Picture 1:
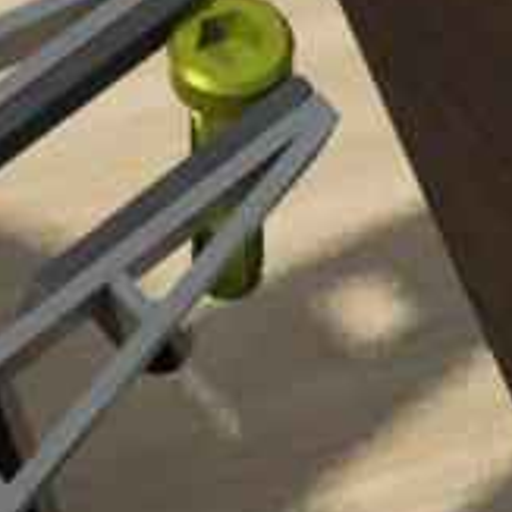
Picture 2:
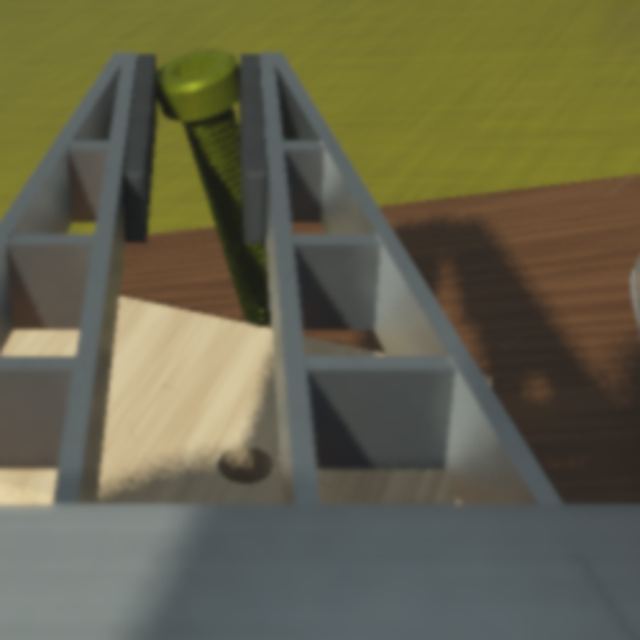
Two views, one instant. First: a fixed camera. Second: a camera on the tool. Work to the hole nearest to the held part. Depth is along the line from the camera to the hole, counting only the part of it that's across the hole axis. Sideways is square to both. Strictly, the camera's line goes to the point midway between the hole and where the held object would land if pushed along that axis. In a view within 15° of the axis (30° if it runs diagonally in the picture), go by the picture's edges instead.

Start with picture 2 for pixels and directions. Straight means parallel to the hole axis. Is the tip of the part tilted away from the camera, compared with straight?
Yes
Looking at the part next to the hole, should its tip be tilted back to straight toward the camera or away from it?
Its tip should be tilted back toward the camera.
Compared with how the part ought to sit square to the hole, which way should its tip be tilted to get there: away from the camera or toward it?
Toward it
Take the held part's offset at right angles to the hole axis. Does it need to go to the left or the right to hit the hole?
left
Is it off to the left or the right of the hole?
right
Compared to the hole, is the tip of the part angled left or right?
Right.
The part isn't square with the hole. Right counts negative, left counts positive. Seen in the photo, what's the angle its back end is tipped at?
15°
